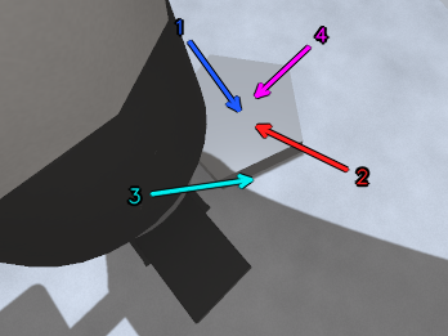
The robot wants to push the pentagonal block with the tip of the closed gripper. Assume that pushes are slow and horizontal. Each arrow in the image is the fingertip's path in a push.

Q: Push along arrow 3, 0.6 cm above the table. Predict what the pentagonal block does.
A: It slides, and turns counterclockwise by about 25° (seen from above).

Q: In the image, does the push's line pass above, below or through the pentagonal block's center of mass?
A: Below it

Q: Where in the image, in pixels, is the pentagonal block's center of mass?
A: [238, 115]

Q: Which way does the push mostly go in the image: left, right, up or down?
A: right
